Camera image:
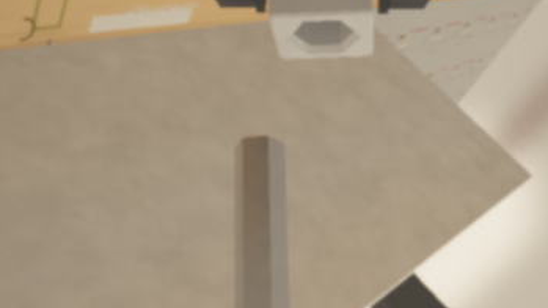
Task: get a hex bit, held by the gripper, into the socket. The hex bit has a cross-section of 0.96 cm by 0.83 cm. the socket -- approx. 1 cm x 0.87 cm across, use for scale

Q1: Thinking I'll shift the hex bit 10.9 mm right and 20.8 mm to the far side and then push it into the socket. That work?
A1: Not yet. That move goes the wrong way. Swing the hex bit's tail end 2 deg left and 4 deg to the far side, pivoting on its leading end. Shift the hex bit 10.9 mm right and 20.8 mm to the near side. Then slide it straight in.
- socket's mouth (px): (323, 38)
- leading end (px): (259, 143)
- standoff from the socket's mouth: 10.8 mm
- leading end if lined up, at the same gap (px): (323, 100)
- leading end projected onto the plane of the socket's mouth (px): (260, 89)
